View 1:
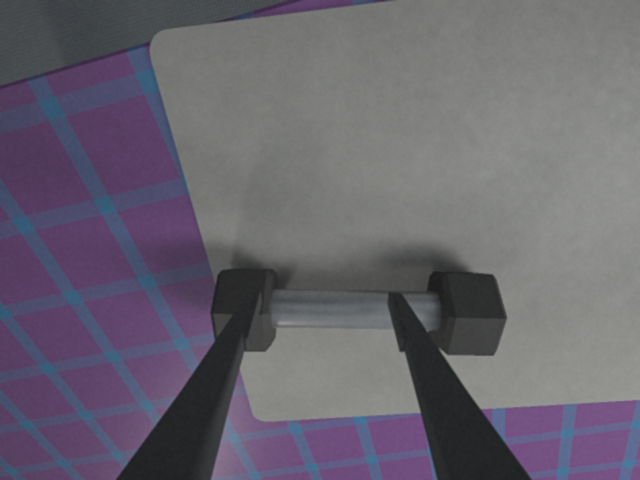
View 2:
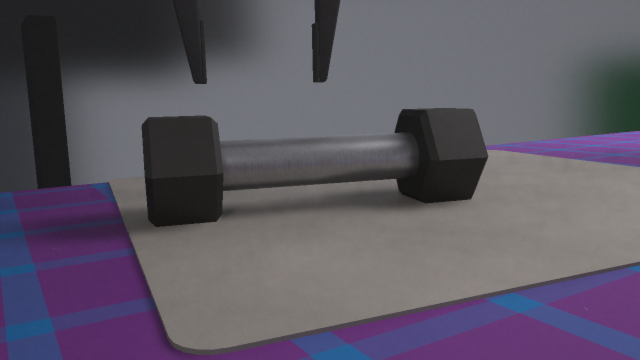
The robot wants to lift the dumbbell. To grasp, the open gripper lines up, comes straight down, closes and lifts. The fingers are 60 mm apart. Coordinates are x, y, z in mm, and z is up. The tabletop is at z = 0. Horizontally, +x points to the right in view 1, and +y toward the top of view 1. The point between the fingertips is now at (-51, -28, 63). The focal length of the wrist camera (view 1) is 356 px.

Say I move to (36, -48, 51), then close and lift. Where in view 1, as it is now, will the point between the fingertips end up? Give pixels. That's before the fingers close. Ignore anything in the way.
(487, 315)

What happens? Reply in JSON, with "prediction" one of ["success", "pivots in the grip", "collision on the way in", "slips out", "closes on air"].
{"prediction": "closes on air"}

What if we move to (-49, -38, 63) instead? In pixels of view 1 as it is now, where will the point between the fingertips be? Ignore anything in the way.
(327, 314)

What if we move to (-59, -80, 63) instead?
(309, 374)

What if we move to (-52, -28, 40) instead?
(322, 271)

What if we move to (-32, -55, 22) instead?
(354, 294)

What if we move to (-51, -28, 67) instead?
(324, 302)

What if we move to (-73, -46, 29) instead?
(286, 286)

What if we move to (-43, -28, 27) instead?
(337, 259)

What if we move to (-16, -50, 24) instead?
(382, 288)
